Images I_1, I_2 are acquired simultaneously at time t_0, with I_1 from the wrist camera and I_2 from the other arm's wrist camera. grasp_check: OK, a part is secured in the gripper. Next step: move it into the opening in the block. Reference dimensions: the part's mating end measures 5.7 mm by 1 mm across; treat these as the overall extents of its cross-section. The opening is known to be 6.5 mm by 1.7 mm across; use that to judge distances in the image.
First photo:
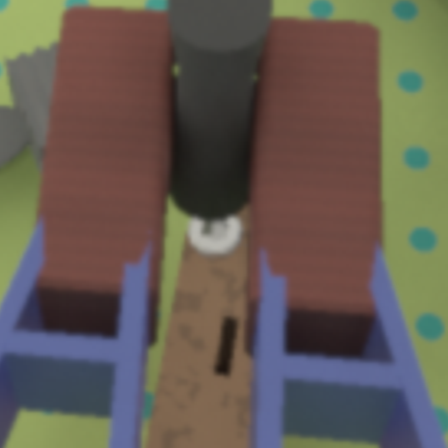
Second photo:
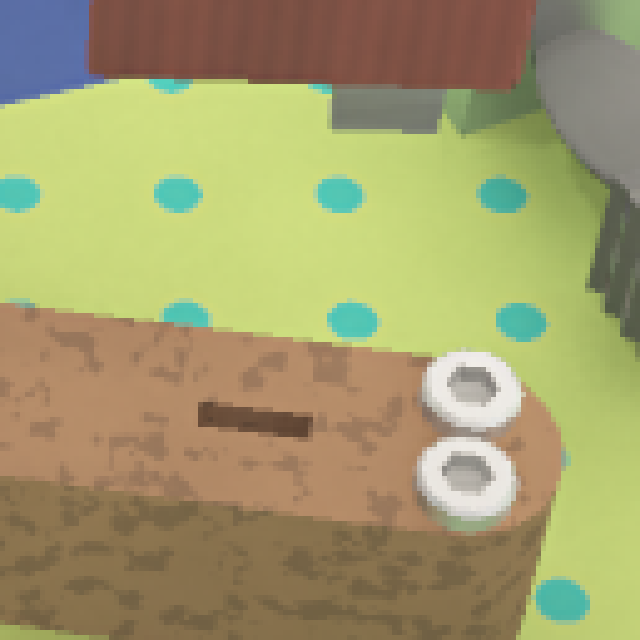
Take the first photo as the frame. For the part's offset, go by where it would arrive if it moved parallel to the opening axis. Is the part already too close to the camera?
No
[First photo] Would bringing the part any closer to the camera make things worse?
No
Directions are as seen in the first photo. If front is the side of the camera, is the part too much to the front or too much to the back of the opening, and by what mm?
Too much to the back, 4.8 mm.
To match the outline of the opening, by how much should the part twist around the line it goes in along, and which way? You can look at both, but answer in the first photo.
Clockwise, 6°.
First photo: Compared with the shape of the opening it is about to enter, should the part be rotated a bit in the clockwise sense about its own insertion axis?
Yes
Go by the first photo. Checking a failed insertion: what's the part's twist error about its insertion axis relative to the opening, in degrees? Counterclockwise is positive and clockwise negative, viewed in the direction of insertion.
6°
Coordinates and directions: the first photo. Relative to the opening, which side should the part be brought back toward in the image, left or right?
Right
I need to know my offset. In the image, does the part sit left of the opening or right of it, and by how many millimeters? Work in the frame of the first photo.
Left of it, 2.8 mm
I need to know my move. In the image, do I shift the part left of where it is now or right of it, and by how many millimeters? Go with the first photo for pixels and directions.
Right of it, 2.8 mm
